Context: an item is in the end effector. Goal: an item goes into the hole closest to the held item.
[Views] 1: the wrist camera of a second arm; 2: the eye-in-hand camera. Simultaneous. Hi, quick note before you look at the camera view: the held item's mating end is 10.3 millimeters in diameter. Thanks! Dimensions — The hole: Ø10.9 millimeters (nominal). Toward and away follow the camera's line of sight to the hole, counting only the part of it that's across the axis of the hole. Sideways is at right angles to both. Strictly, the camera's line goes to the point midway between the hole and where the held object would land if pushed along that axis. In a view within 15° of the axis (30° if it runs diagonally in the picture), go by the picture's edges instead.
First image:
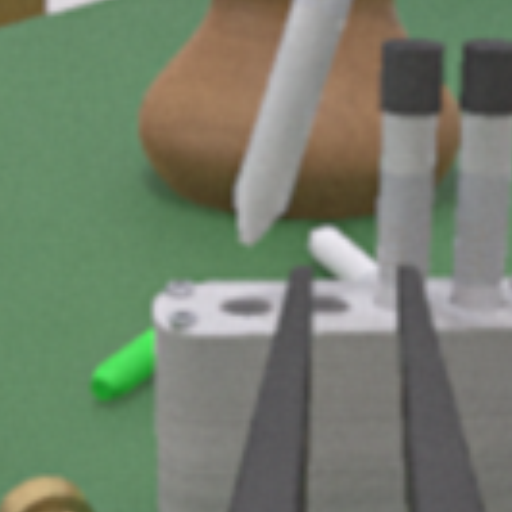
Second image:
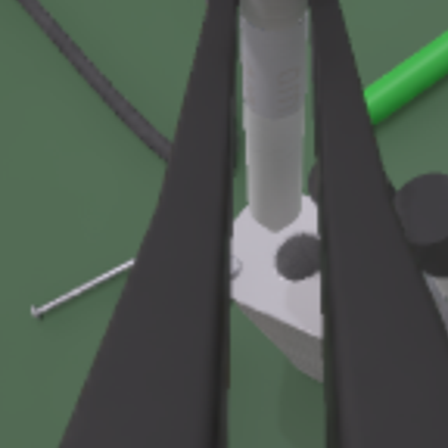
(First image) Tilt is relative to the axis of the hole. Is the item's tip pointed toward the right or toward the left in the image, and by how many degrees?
Toward the left, 17°
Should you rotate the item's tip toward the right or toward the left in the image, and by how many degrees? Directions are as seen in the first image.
Toward the right, 17°
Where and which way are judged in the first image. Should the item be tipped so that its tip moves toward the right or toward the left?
Its tip should move toward the right.
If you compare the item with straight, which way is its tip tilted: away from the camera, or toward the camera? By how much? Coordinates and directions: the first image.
Toward the camera, 12 degrees
